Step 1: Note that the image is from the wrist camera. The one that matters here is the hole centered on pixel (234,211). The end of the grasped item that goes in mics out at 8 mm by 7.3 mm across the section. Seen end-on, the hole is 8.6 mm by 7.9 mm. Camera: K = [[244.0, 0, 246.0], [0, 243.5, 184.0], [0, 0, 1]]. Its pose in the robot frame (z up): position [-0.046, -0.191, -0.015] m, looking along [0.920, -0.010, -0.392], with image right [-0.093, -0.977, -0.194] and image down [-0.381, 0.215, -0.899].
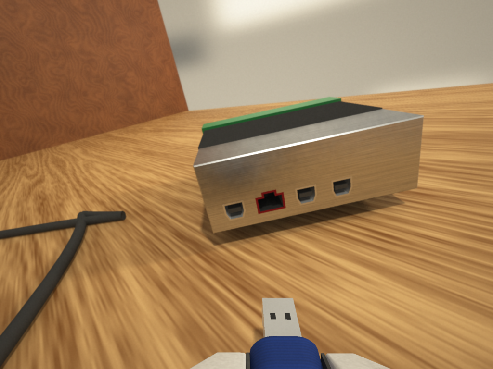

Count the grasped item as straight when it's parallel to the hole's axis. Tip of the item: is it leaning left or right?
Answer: Right.
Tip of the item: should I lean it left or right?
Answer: Left.
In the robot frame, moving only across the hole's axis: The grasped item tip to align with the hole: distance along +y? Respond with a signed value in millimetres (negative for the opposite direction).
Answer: 8.6
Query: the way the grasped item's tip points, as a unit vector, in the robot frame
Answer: [1.00, -0.08, -0.05]
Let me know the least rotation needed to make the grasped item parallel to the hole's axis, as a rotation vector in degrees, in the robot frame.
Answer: [0, -3, 5]
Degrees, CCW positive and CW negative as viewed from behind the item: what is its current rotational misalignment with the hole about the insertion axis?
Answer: -12°
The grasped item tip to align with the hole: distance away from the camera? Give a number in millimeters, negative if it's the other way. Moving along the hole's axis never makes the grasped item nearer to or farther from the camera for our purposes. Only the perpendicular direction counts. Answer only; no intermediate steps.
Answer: 1.0
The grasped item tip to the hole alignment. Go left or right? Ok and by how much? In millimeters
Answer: 8.5 mm left
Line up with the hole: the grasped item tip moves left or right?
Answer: Left
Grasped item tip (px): (276, 307)
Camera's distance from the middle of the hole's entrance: 12.0 cm
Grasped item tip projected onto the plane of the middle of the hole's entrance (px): (251, 206)
